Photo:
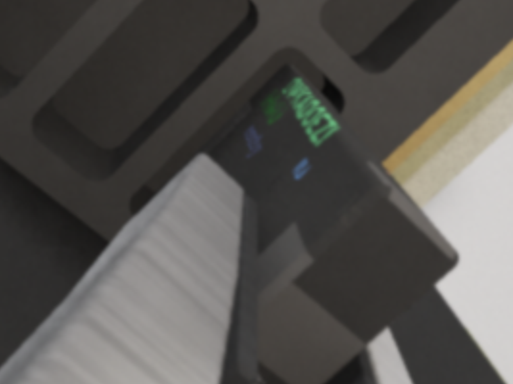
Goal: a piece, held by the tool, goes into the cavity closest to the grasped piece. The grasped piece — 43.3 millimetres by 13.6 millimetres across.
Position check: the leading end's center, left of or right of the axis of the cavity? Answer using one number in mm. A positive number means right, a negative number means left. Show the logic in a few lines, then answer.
Leading end at [234, 158], cavity at [236, 155]
Gap along the axis ≈ 1.7 mm
Pushed straight in, it lands at [233, 155]
Its miss has a component of 2.9 px left
Scale that way ≈ 4.87 px/mm
Offset = 2.9 / 4.87 = 0.6 mm
So: -0.6
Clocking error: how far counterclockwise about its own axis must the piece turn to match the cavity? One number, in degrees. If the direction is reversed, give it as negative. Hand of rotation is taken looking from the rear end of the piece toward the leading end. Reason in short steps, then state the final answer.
Across its leading end, its midline runs from [164, 227] to [307, 86]
Matched to the cavity, that would run from [164, 227] to [307, 86]
So it's rolled about 0°
So: 0
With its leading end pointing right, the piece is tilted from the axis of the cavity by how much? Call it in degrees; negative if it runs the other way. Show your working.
Leading end at [234, 158]
50 mm back along its center line: [265, 302]
If it were straight, that would be at [263, 301]
The difference has a component of 1.3 px right
At about 8.13 px/mm, that's 1.3 / 8.13 = 0.2 mm
Its rear end leans asin(0.2 / 50) = 0° that way
So: 0
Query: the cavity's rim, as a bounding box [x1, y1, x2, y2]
[120, 38, 353, 261]
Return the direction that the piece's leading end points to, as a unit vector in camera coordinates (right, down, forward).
[-0.11, -0.29, 0.95]
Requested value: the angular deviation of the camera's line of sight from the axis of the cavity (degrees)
21 degrees
